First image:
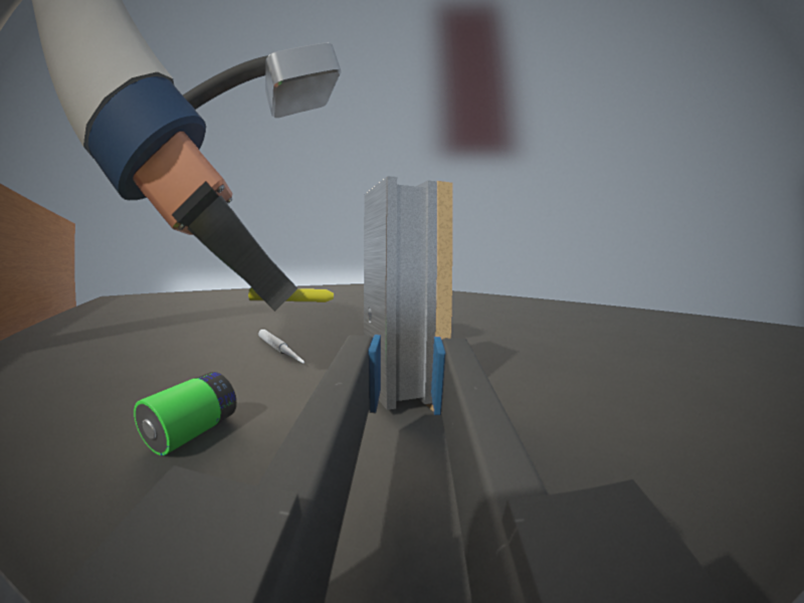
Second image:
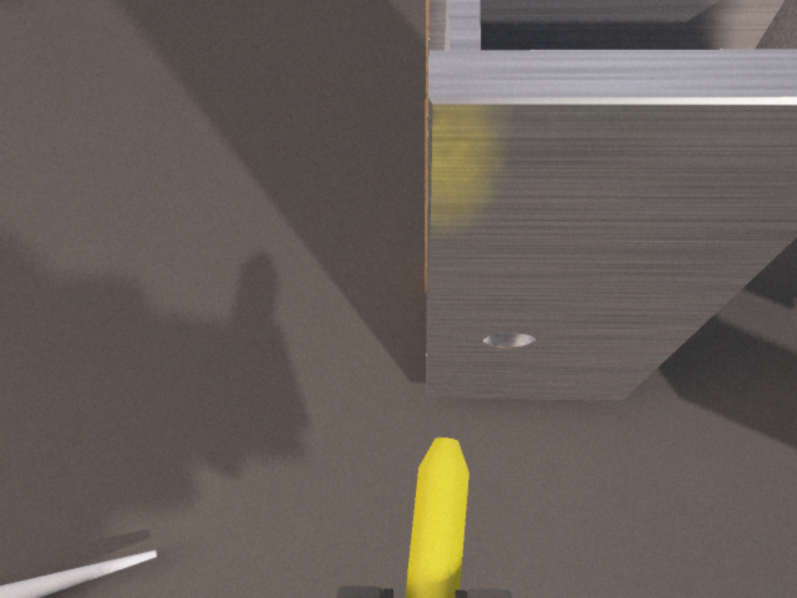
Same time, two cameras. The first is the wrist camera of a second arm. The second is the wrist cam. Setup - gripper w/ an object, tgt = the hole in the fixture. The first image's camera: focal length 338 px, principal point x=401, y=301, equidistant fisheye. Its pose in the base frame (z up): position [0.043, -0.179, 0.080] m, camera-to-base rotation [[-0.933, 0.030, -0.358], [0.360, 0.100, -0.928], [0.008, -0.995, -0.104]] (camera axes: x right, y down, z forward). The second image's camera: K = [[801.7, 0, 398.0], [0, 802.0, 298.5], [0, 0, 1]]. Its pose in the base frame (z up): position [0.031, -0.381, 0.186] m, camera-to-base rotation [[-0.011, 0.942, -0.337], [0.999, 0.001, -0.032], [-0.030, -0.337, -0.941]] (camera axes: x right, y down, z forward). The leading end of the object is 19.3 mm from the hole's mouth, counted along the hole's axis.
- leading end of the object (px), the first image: x=333, y=296
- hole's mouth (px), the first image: x=369, y=314
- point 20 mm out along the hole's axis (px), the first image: x=335, y=316
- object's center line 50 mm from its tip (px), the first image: x=250, y=294
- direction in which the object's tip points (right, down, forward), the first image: [0.96, 0.02, 0.27]
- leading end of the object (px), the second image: x=446, y=440
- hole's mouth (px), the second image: x=509, y=341
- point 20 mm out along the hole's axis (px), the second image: x=512, y=456
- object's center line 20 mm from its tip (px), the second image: x=434, y=576
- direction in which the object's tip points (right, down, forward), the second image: [0.11, -0.92, 0.37]
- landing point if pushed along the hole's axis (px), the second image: x=446, y=321
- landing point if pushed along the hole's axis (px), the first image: x=364, y=295
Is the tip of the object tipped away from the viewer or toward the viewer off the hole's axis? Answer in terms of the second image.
away
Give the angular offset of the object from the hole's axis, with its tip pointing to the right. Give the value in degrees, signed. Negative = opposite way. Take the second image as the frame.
5
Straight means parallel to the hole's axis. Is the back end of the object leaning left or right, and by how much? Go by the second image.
Left, 5°
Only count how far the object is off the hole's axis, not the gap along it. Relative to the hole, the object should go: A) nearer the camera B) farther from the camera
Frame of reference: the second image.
B
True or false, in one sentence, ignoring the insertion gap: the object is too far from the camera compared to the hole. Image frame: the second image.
False, it is not too far from the camera.
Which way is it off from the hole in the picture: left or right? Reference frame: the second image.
Left
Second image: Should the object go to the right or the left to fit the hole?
It should go to the right.
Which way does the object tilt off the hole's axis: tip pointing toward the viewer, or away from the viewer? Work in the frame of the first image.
toward
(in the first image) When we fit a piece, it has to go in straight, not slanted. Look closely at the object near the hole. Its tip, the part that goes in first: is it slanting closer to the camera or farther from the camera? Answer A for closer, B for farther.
A
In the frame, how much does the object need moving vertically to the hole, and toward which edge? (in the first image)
12 mm, toward the bottom edge
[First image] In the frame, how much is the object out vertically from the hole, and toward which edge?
12 mm, toward the top edge
